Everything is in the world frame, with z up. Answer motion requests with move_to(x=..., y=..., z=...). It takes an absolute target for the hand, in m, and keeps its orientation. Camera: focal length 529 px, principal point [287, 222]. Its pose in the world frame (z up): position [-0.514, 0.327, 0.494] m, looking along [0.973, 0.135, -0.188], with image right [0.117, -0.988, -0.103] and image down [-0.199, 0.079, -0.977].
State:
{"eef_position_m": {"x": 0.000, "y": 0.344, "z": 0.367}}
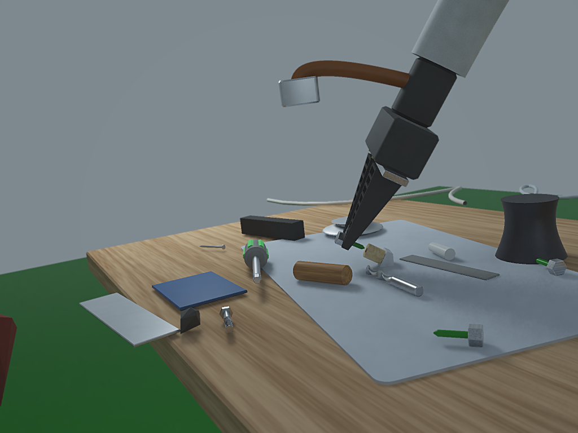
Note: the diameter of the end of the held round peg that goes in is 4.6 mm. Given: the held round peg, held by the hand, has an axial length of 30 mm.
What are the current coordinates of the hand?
{"x": 0.000, "y": 0.344, "z": 0.367}
